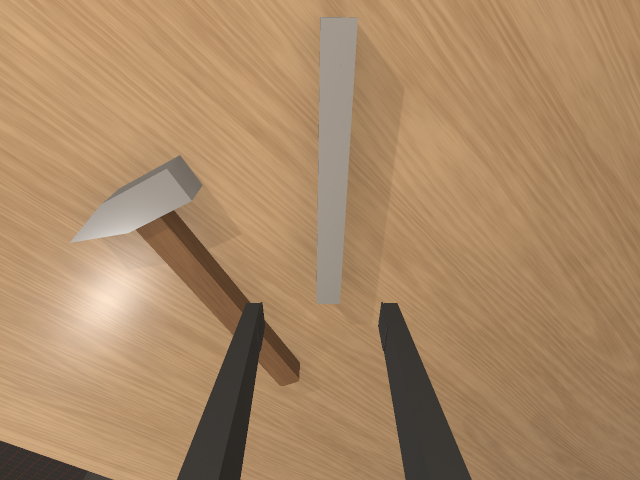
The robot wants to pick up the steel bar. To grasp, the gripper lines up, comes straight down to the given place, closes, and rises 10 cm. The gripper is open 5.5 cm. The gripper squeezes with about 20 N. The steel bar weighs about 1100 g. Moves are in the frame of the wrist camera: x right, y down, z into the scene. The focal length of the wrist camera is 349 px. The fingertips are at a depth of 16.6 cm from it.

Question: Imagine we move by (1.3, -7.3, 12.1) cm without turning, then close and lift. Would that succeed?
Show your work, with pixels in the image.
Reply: Open fingertips: (302, 193) and (369, 193)
Their height above the table: 0.5 cm
Way in: clear.
The fingers overlap it by 2.6 cm from their tips.
Width at the pads: 2.1 cm
Once gripped, the pads press on it head-on.
Weight: about 1100 g
Center of mass: (331, 185), 1.2 cm horizontally from the middle of where it's gripped
The pads can hold that.
Answer: Yes

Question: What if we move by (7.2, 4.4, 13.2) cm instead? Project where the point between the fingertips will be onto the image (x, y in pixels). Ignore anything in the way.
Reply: (405, 332)

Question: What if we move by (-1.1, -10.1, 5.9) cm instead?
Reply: (304, 137)
